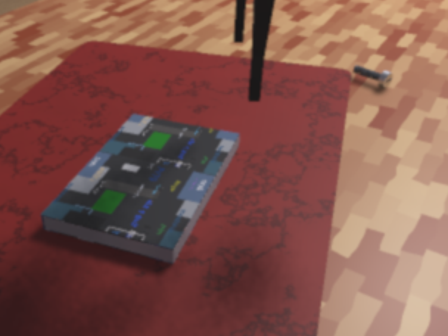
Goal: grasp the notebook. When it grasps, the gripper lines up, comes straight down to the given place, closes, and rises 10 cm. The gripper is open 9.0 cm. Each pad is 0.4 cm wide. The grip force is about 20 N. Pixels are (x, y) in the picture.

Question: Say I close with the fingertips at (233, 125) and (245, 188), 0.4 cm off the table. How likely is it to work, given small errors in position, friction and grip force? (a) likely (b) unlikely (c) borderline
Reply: b
